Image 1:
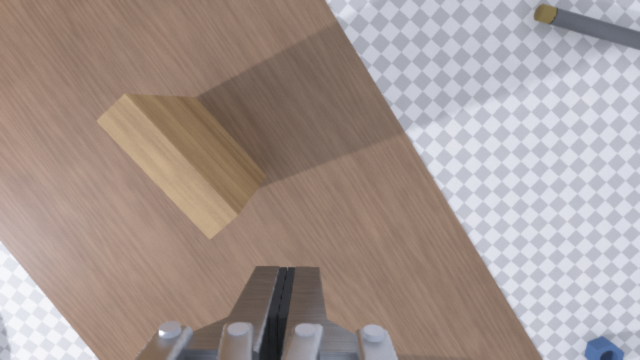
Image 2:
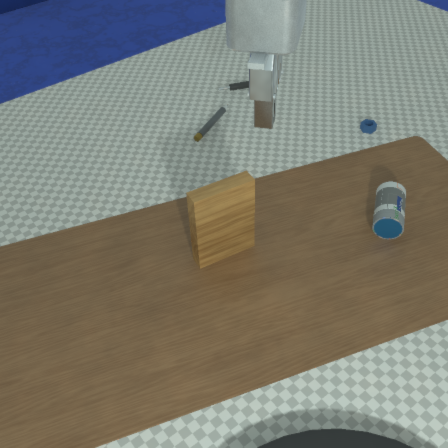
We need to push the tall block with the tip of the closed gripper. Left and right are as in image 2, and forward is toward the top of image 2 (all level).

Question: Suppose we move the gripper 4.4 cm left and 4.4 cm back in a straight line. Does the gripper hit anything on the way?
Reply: No
